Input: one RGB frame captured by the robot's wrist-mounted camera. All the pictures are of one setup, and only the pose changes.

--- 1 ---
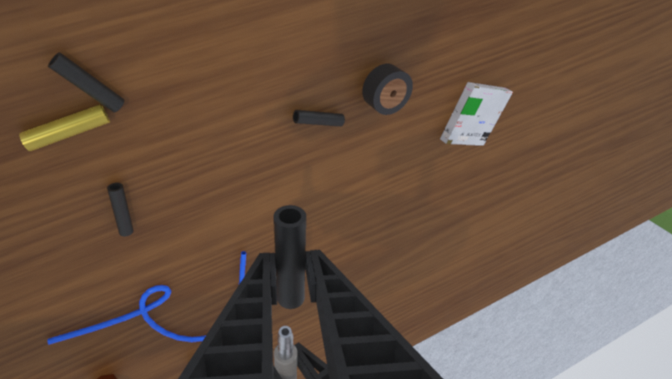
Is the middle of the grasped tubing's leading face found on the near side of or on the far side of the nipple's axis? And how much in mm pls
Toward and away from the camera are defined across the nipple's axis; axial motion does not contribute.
Far side, 2.3 mm

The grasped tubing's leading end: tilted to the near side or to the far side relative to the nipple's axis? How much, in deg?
Near side, 6°
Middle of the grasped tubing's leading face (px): (290, 297)
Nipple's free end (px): (285, 331)

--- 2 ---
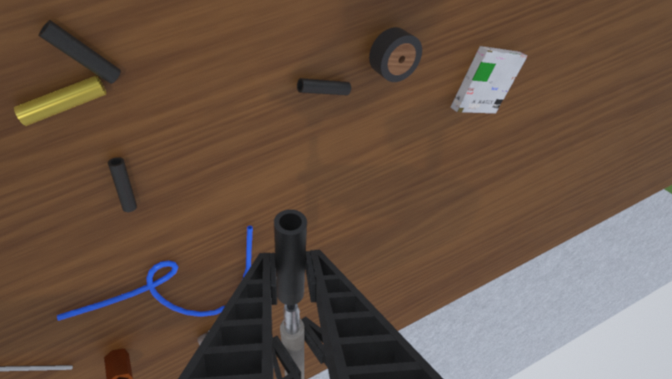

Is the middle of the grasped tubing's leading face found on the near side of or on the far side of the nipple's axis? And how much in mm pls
Far side, 0.1 mm

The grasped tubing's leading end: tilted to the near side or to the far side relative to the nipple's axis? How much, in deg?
Near side, 3°
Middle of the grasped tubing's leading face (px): (290, 293)
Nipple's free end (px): (291, 306)

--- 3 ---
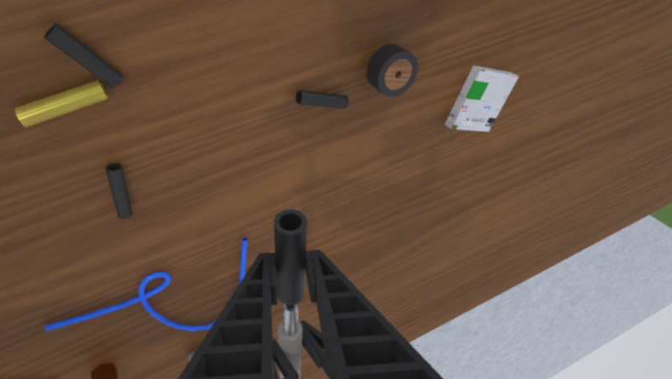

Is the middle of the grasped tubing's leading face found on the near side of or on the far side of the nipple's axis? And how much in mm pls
Near side, 0.1 mm

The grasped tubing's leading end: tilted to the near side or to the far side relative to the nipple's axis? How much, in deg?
0°
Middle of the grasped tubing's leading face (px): (290, 293)
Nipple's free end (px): (290, 305)

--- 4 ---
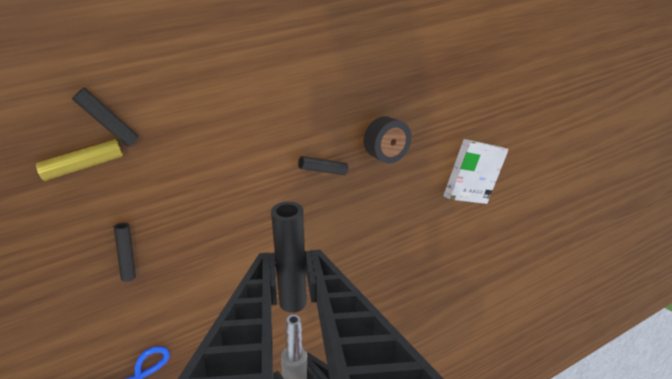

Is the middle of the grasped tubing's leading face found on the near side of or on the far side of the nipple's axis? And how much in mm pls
0.0 mm

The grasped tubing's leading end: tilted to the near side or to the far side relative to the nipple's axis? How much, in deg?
Far side, 3°
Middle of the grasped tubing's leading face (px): (292, 302)
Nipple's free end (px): (293, 319)

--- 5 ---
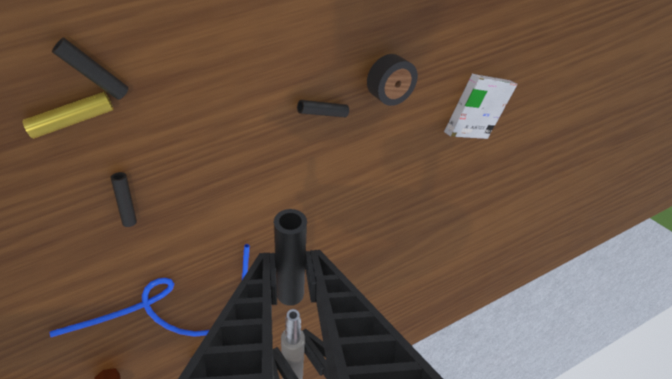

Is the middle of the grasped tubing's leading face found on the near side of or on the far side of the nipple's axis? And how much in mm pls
Far side, 0.2 mm

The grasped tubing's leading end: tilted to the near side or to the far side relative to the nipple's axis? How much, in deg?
0°
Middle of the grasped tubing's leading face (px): (290, 293)
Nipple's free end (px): (293, 315)

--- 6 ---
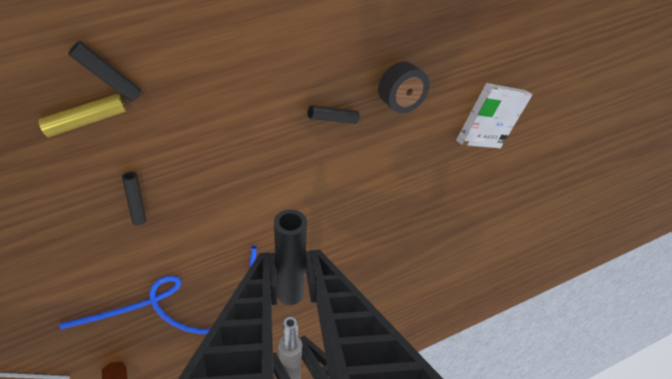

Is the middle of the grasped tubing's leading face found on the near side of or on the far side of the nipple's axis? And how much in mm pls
Far side, 1.7 mm

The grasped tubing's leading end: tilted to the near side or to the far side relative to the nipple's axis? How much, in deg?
0°
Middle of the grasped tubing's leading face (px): (290, 293)
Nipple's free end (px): (290, 322)

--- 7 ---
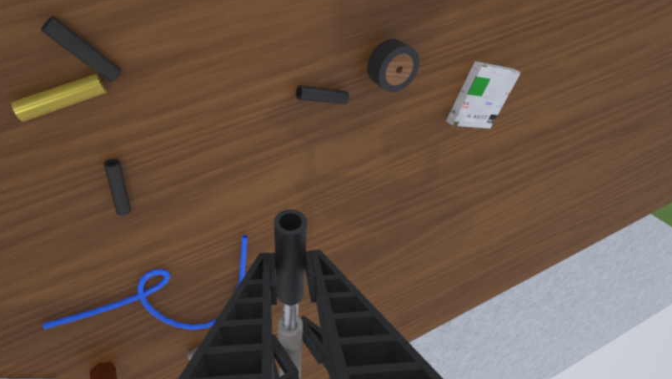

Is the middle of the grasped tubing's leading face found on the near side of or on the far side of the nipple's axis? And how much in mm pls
0.0 mm

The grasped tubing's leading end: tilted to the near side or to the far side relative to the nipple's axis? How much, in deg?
0°
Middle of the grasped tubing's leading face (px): (290, 293)
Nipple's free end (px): (290, 299)

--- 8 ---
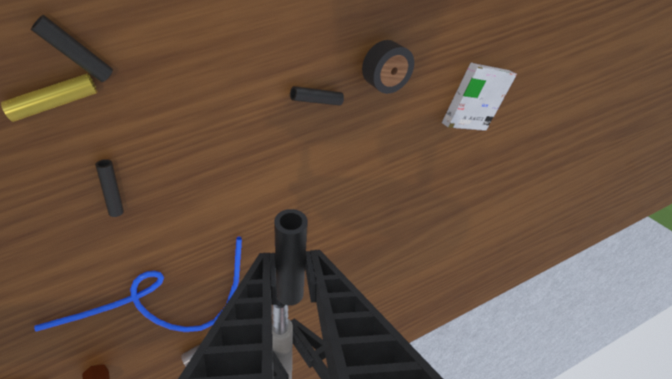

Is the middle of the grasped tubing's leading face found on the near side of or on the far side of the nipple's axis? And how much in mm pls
Far side, 1.8 mm

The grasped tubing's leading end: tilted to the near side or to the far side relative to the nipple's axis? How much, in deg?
0°
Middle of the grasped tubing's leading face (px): (289, 293)
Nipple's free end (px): (279, 302)
